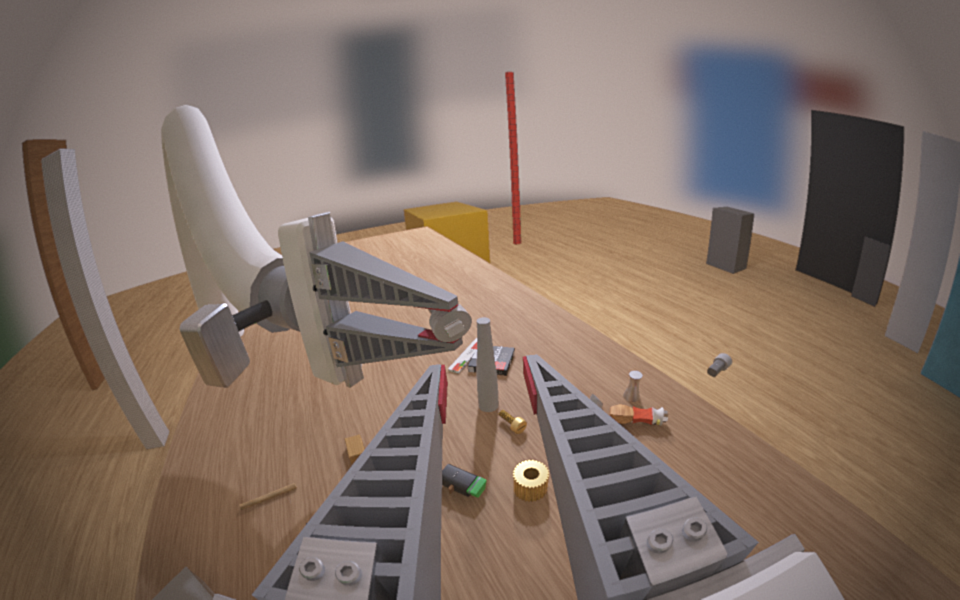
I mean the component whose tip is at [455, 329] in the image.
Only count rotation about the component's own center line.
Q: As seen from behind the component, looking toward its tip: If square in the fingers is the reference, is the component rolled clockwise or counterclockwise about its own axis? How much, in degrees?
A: 19° clockwise
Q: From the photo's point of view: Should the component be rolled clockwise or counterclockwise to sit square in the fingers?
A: clockwise
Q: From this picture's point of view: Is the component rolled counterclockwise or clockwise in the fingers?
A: counterclockwise
